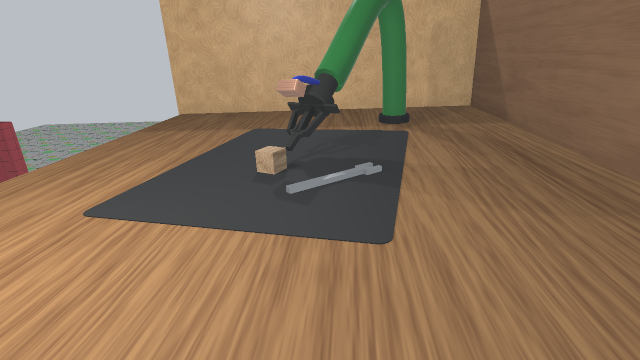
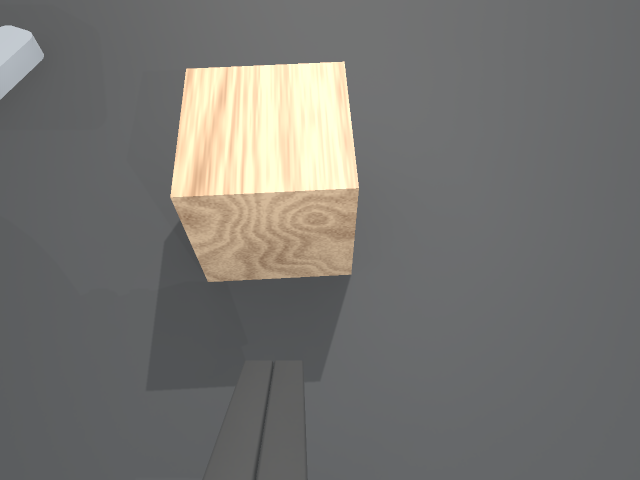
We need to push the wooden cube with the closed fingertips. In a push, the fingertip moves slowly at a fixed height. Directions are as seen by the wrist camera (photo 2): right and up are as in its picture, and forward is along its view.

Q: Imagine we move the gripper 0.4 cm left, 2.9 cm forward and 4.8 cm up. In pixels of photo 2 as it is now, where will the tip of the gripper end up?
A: (271, 160)

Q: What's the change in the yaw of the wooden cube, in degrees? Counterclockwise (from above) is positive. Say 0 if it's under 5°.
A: 0
